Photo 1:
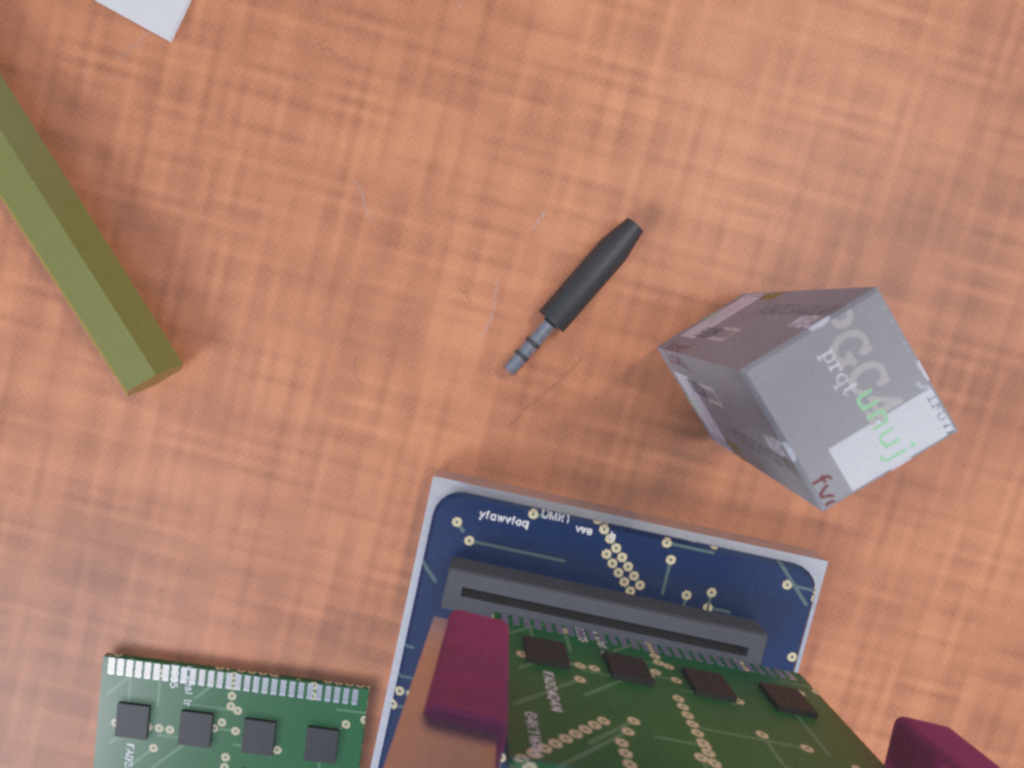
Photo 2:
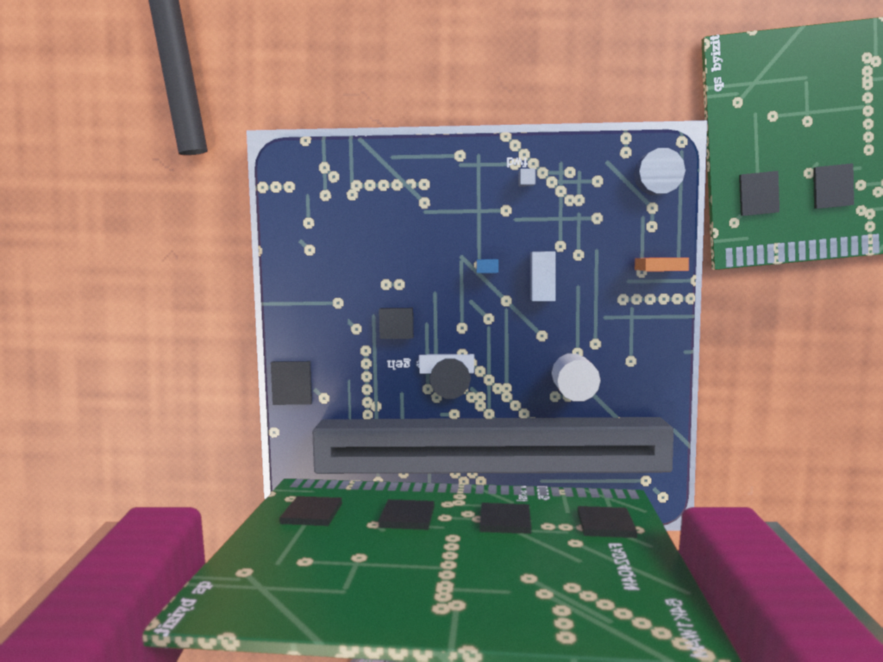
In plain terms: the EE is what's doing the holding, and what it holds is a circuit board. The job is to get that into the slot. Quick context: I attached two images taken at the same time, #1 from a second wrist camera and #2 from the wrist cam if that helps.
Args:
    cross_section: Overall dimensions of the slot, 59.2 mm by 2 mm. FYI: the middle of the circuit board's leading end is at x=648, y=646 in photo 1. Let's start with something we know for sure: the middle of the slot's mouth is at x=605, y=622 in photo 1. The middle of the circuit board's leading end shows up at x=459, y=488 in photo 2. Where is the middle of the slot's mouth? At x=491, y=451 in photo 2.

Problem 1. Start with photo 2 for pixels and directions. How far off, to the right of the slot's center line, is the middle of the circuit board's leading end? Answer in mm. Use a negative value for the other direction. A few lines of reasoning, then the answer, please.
Leading end at x=459, y=488, slot at x=491, y=451
Gap along the axis ≈ 12.9 mm
Pushed straight in, it lands at x=459, y=462
Its miss has a component of 32.7 px to the left
Scale that way ≈ 5.46 px/mm
Offset = 32.7 / 5.46 = 6.0 mm
=> -6.0

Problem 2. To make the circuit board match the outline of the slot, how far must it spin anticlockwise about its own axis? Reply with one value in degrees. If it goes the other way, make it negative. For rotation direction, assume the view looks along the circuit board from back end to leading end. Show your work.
Across its leading end, its midline runs from x=289, y=482 to x=637, y=494
Matched to the slot, that would run from x=289, y=484 to x=637, y=491
So it's rolled about 1° clockwise
=> 1

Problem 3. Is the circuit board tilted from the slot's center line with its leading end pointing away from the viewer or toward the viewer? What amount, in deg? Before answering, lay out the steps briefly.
Leading end at x=459, y=488
30 mm back along its center line: x=443, y=582
If it were straight, that would be at x=458, y=579
The difference has a component of 2.3 px away from the viewer
At about 8.0 px/mm, that's 2.3 / 8.0 = 0.3 mm
Its back end leans asin(0.3 / 30) = 1° that way, so its leading end points toward the viewer
=> Toward, 1°

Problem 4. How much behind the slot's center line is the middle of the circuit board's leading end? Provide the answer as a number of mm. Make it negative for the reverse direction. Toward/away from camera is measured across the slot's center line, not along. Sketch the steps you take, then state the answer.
Photo 2: leading end at x=459, y=488, slot at x=491, y=451
Photo 1: leading end at x=648, y=646, slot at x=605, y=622
Let g be the gap along the axis, d the offset away from photo 2's camera, and s the offset to the right in photo 2
s ≈ -6.0 mm
In photo 2 it looks 5.2 mm out along the axis: 0.3 g + 0.95 d + 0.08 s = 5.2
In photo 1 it looks 6.2 mm out along the axis: 0.41 g - 0.81 d - 0.41 s = 6.2
Solving: g = 12.9 mm, d = 1.9 mm
=> 1.9

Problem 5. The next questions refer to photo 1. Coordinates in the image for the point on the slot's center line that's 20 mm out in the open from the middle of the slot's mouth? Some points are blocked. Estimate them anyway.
x=620, y=669

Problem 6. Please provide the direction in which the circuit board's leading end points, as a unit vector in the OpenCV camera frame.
[-0.07, -0.10, 0.99]

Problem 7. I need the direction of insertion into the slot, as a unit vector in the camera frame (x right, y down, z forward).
[-0.01, -0.10, 0.99]

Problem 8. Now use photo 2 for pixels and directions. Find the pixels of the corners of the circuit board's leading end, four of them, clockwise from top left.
x=289, y=477, x=637, y=489, x=636, y=498, x=290, y=487

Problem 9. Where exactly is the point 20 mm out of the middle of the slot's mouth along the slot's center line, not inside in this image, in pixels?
x=497, y=490

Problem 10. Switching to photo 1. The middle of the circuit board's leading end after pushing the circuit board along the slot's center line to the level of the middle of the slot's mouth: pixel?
x=636, y=617
